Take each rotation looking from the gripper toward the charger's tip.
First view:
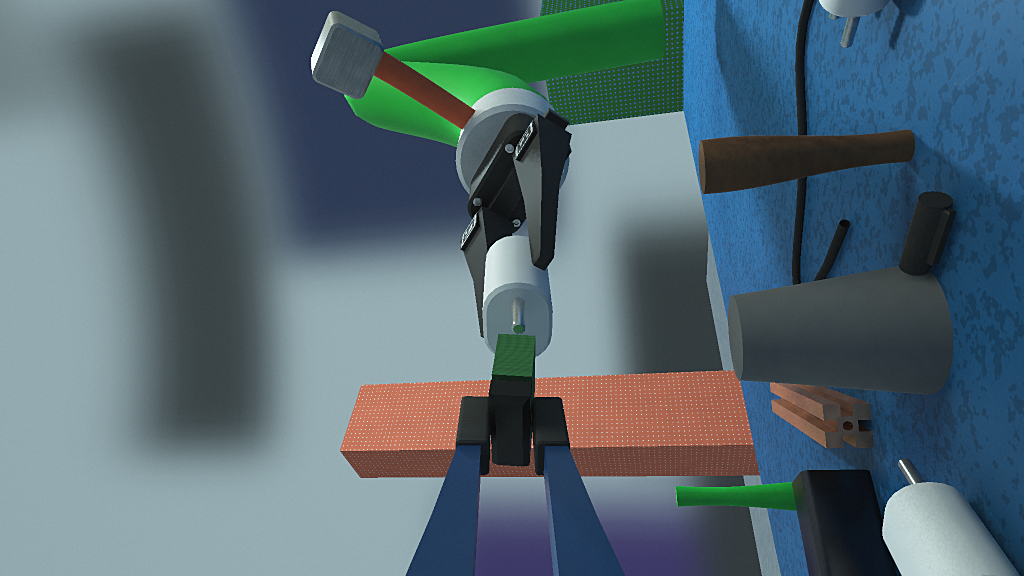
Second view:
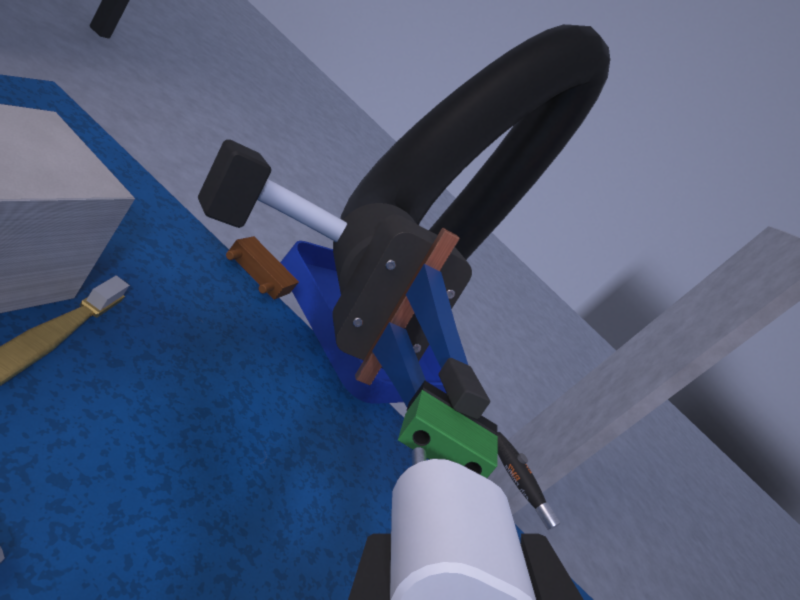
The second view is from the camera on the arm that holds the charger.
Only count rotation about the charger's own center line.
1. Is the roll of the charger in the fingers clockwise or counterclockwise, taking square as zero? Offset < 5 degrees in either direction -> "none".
clockwise
